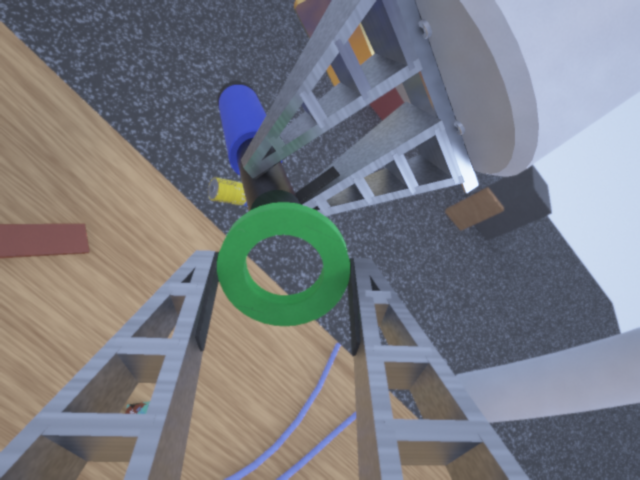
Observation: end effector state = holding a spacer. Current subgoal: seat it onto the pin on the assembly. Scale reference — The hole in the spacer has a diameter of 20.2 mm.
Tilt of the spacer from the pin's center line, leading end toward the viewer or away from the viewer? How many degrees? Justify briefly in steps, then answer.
Leading end at (285, 262)
10 mm back along its center line: (283, 281)
If it were straight, that would be at (293, 287)
The difference has a component of 7.9 px toward the viewer
At about 3.02 px/mm, that's 7.9 / 3.02 = 2.6 mm
Its tail end leans asin(2.6 / 10) = 15° that way, so its leading end points away from the viewer
Final answer: Away, 15°

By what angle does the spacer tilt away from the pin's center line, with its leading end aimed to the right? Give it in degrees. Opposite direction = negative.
10

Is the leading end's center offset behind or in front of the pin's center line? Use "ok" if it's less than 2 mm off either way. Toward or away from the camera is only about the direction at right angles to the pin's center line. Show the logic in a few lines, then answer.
Leading end at (285, 262), pin at (275, 212)
Gap along the axis ≈ 22.6 mm
Pushed straight on, it lands at (271, 217)
Its miss has a component of 3.1 px away from the viewer
Scale that way ≈ 2.73 px/mm
Offset = 3.1 / 2.73 = 1.1 mm
Final answer: ok

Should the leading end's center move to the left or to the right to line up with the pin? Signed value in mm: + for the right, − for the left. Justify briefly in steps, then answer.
Leading end at (285, 262), pin at (275, 212)
Gap along the axis ≈ 22.6 mm
Pushed straight on, it lands at (271, 217)
Its miss has a component of 5.9 px to the left
Scale that way ≈ 3.24 px/mm
Offset = 5.9 / 3.24 = 1.8 mm
Final answer: 1.8

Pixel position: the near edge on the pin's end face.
(268, 191)

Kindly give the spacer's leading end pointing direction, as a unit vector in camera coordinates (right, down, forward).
[-0.04, -0.40, 0.92]

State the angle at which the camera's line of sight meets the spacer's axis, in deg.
27°

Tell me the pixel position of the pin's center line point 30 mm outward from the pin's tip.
(296, 275)

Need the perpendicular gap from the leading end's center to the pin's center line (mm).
2.1 mm
